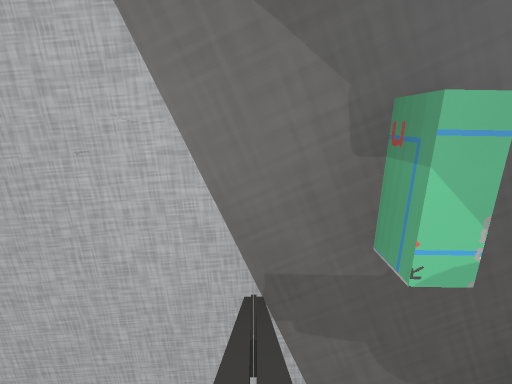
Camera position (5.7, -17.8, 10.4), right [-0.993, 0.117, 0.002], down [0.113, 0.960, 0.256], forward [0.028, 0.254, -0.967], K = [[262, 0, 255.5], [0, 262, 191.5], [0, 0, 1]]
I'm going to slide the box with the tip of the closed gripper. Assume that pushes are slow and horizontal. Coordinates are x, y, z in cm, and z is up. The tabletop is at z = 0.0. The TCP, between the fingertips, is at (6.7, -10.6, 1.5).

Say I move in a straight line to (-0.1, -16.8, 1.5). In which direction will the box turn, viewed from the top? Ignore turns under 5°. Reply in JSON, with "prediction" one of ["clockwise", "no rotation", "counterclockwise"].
{"prediction": "clockwise"}

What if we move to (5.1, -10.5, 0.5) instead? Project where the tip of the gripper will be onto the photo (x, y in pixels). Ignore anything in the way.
(290, 293)

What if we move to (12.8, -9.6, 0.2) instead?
(125, 323)
